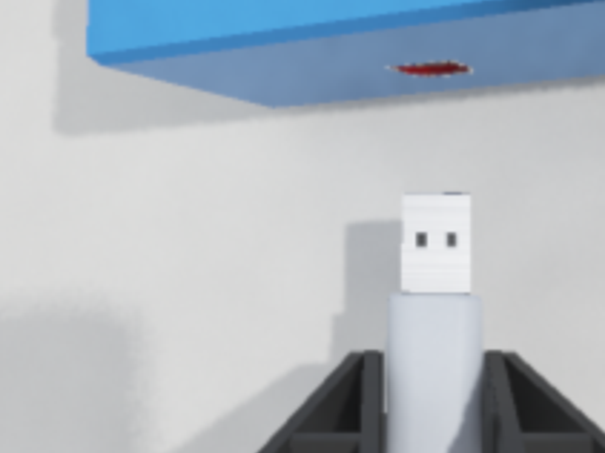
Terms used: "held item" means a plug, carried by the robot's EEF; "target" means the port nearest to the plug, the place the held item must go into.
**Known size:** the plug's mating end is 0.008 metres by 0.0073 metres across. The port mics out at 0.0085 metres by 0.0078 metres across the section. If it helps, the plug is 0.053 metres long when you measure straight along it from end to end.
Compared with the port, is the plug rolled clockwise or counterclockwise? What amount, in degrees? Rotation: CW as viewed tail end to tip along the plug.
Clockwise, 31°
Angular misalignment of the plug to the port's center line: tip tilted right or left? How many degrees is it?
Right, 1°
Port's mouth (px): [434, 69]
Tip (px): [435, 196]
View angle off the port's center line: 79°
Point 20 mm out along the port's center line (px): [435, 232]
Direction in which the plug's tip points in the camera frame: [0.02, -0.98, 0.22]
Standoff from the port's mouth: 15.7 mm
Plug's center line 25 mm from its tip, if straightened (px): [437, 408]
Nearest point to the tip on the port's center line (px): [435, 196]
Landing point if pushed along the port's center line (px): [434, 69]
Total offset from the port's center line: 0.0 mm
